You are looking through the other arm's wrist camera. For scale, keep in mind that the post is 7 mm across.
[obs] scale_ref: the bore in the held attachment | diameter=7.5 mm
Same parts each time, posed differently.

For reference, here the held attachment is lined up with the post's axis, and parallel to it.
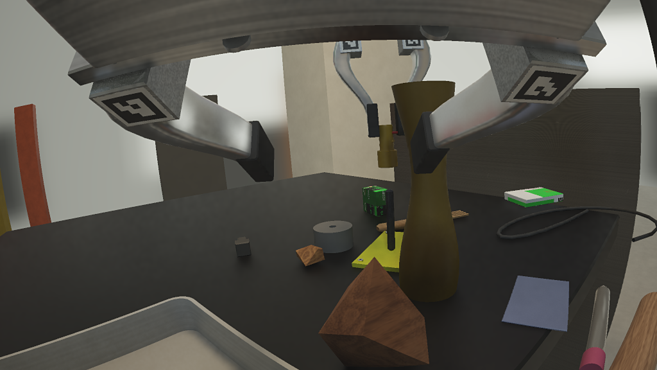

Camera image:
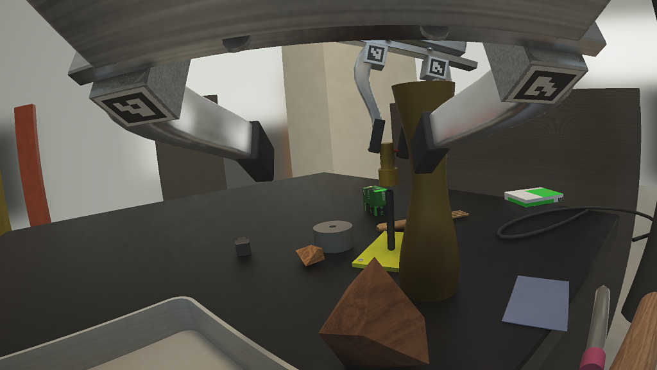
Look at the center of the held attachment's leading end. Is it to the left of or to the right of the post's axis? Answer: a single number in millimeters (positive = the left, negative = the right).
-0.2

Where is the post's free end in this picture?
(389, 189)

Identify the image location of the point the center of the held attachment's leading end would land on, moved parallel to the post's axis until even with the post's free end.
(389, 189)

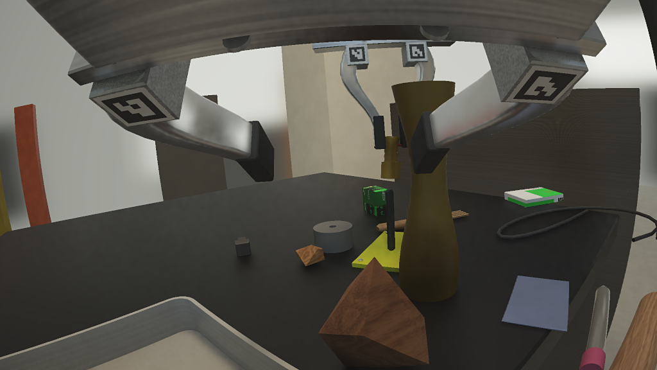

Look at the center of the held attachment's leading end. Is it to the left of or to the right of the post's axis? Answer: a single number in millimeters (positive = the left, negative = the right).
-1.7

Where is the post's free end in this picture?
(389, 189)

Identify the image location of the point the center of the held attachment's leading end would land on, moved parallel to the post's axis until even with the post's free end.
(391, 189)

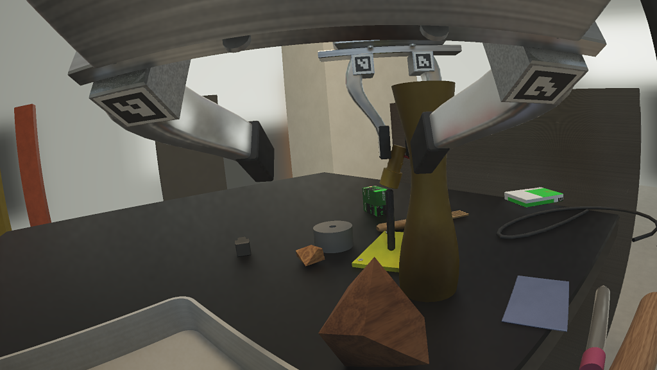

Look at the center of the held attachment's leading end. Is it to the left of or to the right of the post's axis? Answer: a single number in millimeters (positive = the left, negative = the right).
0.3

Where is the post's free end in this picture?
(389, 189)

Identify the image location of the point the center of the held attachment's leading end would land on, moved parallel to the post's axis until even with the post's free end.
(388, 188)

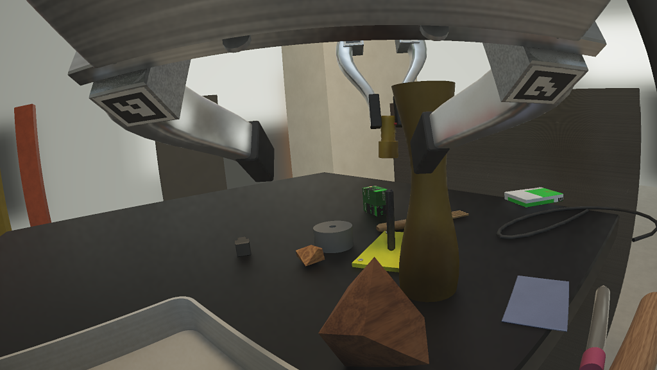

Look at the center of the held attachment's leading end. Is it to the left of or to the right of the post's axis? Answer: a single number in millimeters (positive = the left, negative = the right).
-0.9

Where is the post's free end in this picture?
(389, 189)

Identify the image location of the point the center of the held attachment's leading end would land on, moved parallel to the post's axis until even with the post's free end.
(390, 188)

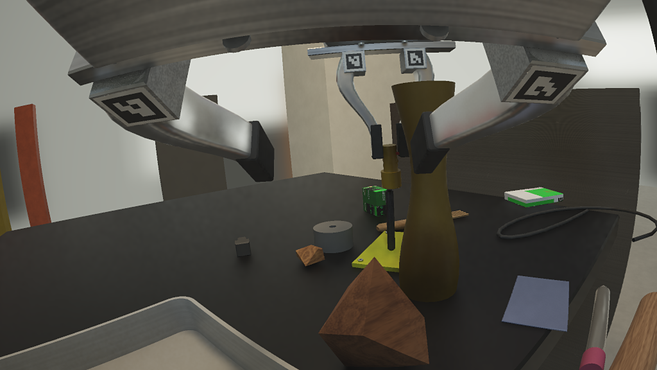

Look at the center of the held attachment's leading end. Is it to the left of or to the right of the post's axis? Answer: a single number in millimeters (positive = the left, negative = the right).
-2.3

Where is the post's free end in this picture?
(389, 189)

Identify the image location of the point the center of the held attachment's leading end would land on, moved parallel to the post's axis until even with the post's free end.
(391, 189)

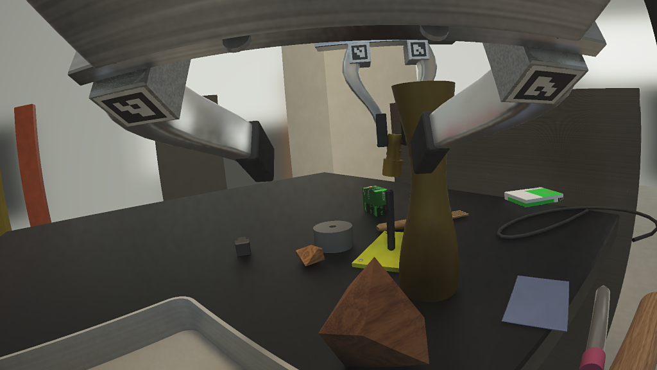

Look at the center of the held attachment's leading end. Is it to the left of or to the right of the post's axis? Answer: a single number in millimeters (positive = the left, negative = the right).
-2.8

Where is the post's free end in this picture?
(389, 189)

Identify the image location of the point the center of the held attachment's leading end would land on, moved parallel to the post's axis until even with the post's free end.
(392, 188)

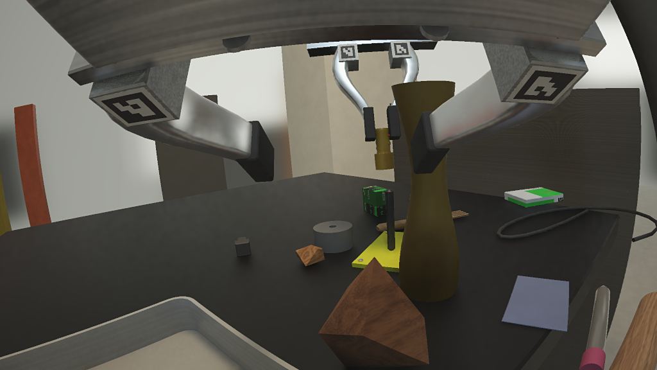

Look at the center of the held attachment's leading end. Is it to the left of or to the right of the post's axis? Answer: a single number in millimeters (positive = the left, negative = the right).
2.4

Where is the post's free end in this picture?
(389, 189)

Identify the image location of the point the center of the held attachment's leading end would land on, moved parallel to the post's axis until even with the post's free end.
(386, 187)
